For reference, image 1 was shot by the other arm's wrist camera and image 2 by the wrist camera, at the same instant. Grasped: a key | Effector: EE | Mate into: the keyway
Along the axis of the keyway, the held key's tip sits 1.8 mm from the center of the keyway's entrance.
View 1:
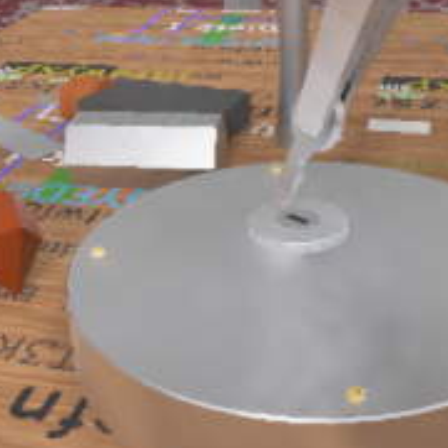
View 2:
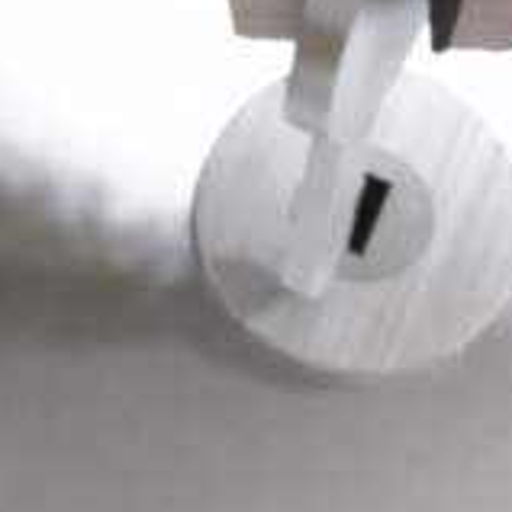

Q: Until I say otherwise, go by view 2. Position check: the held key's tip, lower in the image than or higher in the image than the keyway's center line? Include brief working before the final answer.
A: Tip at (311, 284), keyway at (362, 213)
Gap along the axis ≈ 1.8 mm
Pushed straight in, it lands at (306, 290)
Its miss has a component of 77.6 px toward the bottom of the picture
Scale that way ≈ 10.23 px/mm
Offset = 77.6 / 10.23 = 7.6 mm
Answer: Lower
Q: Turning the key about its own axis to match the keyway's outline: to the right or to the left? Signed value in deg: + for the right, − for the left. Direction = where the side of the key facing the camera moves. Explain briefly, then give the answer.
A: Across its tip, its midline runs from (297, 277) to (324, 291)
Matched to the keyway, that would run from (296, 280) to (325, 288)
So it's rolled about 12° to the left
Answer: 12
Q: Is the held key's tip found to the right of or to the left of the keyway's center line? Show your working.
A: Tip at (311, 284), keyway at (362, 213)
Gap along the axis ≈ 1.8 mm
Pushed straight in, it lands at (306, 290)
Its miss has a component of 58.4 px to the left
Scale that way ≈ 10.66 px/mm
Offset = 58.4 / 10.66 = 5.5 mm
Answer: Left
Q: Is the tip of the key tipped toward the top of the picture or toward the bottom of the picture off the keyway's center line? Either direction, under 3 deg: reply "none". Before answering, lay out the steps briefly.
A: Tip at (311, 284)
30 mm back along its center line: (368, 29)
If it were straight, that would be at (405, 153)
The difference has a component of 136.1 px toward the top of the picture
At about 12.63 px/mm, that's 136.1 / 12.63 = 10.8 mm
Its upper end leans asin(10.8 / 30) = 21° that way, so its tip points toward the bottom of the picture
Answer: Down
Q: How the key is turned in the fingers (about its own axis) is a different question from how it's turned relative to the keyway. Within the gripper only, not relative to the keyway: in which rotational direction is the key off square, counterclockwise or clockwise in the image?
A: Clockwise
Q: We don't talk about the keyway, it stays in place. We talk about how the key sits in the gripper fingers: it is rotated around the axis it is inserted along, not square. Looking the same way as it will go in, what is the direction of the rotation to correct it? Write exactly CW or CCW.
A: CCW
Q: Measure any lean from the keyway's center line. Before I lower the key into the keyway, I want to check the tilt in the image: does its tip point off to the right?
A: Yes
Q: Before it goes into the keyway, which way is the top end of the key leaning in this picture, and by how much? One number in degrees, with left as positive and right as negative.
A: 3°
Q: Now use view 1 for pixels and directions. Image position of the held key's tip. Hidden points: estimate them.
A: (280, 203)
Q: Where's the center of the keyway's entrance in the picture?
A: (298, 219)
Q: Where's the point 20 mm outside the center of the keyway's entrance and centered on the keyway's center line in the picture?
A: (297, 161)
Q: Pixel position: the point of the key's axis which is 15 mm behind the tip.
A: (297, 164)
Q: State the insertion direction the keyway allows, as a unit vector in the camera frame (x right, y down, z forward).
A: [0.05, 0.92, 0.40]
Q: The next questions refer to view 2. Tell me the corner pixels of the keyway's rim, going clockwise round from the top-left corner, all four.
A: (362, 169), (393, 183), (362, 257), (330, 244)
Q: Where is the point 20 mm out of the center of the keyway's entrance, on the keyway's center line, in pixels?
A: (426, 124)
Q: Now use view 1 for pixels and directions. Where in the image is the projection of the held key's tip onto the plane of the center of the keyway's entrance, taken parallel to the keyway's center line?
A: (280, 208)
